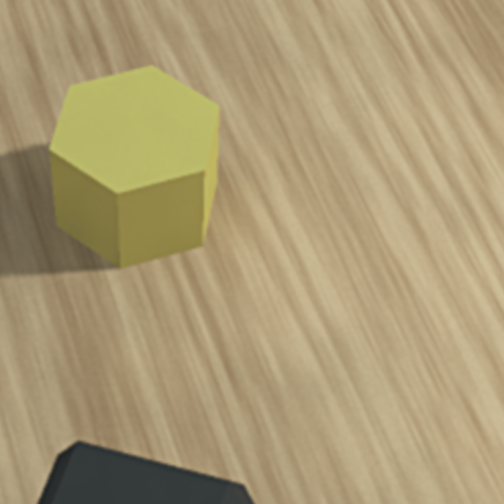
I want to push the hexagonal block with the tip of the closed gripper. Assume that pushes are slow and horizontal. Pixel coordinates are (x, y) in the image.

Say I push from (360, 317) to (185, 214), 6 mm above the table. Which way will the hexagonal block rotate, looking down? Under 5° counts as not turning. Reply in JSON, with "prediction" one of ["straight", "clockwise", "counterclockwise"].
{"prediction": "straight"}
